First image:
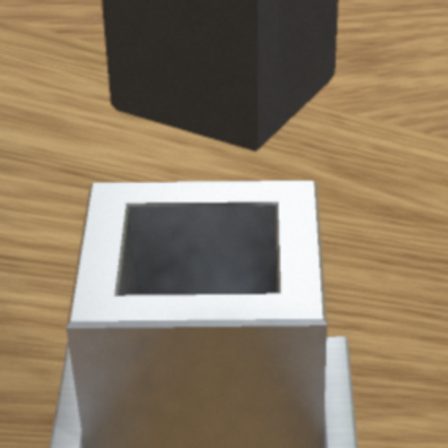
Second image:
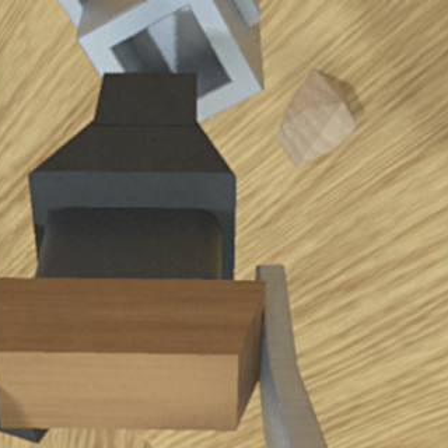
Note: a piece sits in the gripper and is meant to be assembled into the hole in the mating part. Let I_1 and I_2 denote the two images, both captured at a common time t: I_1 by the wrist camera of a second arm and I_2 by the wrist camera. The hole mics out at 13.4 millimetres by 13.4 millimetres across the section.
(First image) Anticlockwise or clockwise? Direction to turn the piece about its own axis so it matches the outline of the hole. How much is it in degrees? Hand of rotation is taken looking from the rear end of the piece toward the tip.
29° anticlockwise

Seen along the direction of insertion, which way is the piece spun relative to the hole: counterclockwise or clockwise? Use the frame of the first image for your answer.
It's spun clockwise.

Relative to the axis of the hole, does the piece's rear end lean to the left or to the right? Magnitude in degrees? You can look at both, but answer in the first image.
1° right

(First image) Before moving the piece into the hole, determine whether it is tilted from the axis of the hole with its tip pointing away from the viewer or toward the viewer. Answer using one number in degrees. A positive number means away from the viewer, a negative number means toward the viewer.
0
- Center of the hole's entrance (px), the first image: (200, 246)
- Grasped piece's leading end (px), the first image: (225, 96)
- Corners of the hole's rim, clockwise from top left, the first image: (128, 204), (276, 202), (278, 292), (117, 294)
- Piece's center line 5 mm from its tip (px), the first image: (224, 37)
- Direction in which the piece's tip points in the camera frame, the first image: [-0.02, 0.73, 0.68]
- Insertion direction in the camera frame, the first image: [0.00, 0.73, 0.69]
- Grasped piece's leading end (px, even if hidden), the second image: (151, 113)
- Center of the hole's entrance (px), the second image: (171, 65)
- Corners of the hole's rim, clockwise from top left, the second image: (110, 48), (187, 5), (230, 81), (155, 120)
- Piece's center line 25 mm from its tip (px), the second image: (140, 202)
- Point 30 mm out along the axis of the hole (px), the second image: (163, 156)
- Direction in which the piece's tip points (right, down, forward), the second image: [0.04, -0.63, 0.78]
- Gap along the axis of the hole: 1.44 cm
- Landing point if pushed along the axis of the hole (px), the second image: (156, 72)
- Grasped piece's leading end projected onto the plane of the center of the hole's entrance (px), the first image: (230, 246)
